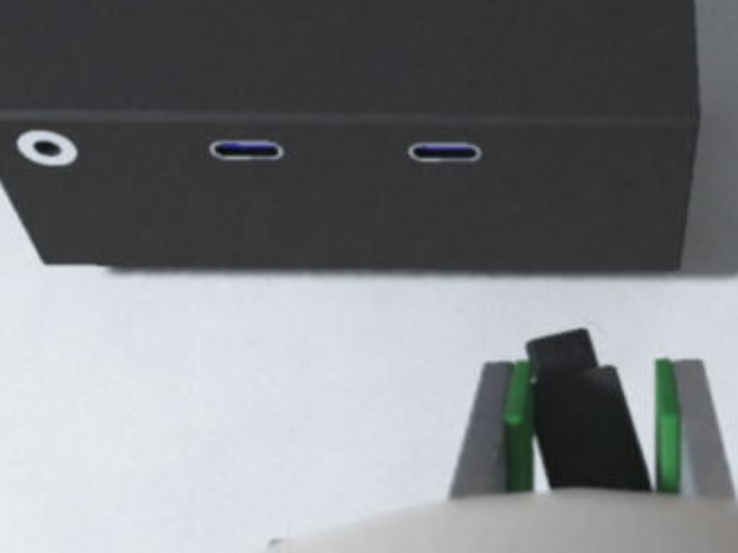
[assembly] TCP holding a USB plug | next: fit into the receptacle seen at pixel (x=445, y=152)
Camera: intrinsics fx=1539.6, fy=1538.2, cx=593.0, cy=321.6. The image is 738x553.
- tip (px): (556, 337)
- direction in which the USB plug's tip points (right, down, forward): [-0.26, -0.83, 0.50]
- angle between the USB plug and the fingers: 46.7°
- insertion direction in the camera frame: [0.00, -0.86, 0.51]
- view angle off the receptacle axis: 53.4°
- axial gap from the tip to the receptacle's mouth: 28.4 mm
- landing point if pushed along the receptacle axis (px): (558, 153)
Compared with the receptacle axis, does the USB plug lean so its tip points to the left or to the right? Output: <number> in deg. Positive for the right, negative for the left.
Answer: -14.6
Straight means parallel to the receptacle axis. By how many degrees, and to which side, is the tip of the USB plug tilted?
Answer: 14.6° to the left
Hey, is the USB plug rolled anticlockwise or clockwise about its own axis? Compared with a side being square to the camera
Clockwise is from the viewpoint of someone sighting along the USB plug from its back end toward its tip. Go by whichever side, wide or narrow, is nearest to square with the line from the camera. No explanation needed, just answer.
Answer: clockwise
